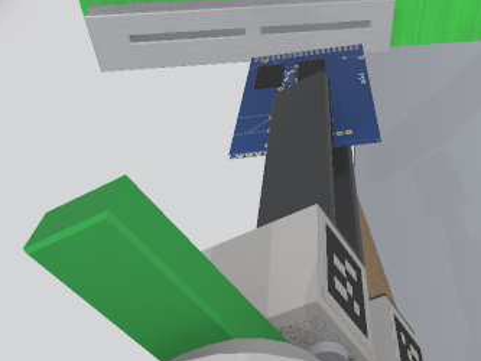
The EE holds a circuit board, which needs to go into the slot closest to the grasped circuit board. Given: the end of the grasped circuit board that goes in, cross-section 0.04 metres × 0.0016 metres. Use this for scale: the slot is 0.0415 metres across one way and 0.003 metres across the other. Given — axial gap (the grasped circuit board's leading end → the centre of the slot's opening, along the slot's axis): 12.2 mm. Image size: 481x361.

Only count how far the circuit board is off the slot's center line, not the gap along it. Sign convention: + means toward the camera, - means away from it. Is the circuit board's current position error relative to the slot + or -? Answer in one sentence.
The error is -.
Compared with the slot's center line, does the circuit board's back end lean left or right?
left
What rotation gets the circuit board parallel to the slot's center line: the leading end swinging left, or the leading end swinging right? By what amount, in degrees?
left, 6 degrees
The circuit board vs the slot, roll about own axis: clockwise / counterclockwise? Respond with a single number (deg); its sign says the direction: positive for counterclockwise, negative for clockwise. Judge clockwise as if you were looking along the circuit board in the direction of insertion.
8
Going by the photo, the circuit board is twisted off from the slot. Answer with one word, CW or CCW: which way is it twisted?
CCW
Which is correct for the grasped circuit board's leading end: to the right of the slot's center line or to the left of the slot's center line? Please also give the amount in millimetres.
left, 6 mm
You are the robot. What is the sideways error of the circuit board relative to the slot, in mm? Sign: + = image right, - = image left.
-6 mm
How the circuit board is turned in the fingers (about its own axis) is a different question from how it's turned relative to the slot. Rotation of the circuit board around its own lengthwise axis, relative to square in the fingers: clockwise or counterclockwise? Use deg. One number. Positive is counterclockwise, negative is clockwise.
-21
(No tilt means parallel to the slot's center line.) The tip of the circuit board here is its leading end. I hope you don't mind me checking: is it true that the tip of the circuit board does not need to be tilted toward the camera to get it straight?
No
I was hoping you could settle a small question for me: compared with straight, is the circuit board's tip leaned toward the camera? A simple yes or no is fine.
No
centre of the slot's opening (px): (316, 28)
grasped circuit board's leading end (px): (306, 52)
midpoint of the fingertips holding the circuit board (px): (311, 102)
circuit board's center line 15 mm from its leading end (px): (306, 72)
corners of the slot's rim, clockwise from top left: (261, 28), (370, 21), (370, 28), (262, 35)
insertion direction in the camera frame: [-0.14, -0.60, 0.79]
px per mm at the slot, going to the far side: 2.3
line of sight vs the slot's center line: 31 degrees
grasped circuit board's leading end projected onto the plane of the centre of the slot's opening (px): (302, 35)
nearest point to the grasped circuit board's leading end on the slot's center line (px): (321, 45)
